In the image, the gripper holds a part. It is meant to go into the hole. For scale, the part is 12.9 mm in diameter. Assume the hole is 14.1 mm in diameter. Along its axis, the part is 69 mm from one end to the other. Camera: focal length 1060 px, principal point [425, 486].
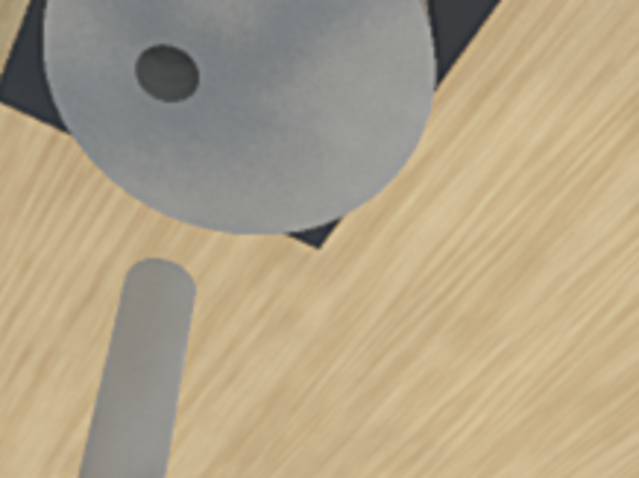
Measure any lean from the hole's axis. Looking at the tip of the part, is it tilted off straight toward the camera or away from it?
Away
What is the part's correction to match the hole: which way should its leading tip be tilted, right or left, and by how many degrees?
Left, 2.9 degrees
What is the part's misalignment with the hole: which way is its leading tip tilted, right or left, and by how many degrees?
Right, 2.9 degrees
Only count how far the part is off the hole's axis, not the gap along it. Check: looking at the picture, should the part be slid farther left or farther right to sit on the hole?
Farther left
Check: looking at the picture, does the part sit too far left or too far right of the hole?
Too far right
